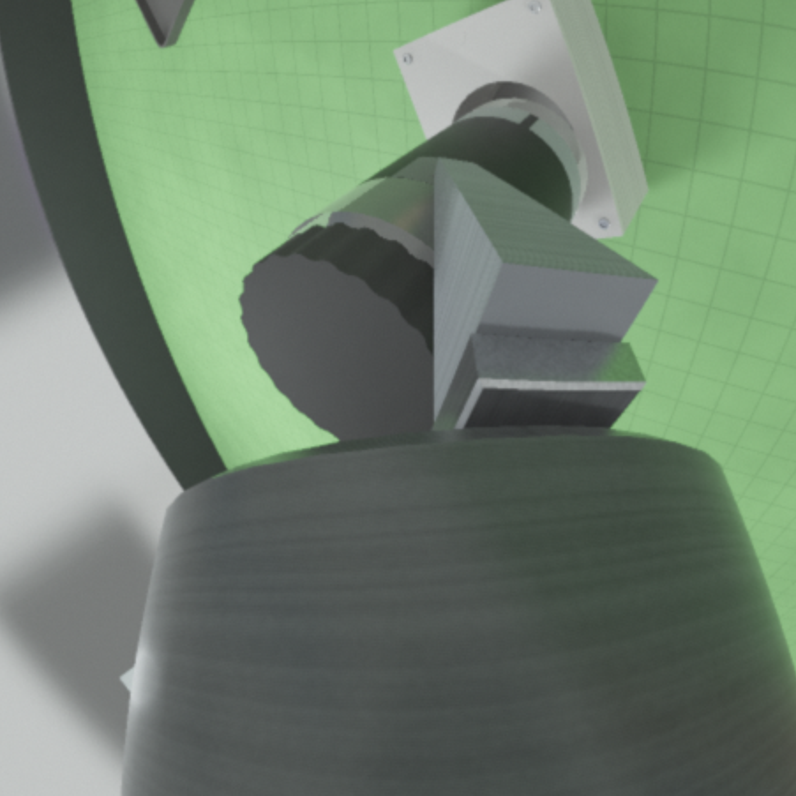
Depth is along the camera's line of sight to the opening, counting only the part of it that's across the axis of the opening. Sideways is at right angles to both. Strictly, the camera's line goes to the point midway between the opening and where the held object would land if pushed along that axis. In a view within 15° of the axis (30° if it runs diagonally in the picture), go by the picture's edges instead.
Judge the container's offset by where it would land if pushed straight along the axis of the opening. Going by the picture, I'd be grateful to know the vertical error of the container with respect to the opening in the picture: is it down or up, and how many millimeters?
Down, 6 mm
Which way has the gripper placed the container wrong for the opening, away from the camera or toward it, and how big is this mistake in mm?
Toward the camera, 1 mm.
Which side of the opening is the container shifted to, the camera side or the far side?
The camera side, 1 mm.
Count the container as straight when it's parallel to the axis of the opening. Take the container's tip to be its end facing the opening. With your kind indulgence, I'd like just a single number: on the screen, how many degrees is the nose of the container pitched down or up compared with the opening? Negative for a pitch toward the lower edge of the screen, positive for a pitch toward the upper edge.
+5°
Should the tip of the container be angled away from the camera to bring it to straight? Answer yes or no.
no
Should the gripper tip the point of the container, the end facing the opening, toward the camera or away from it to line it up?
Toward the camera
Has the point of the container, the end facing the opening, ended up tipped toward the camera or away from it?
Away from it
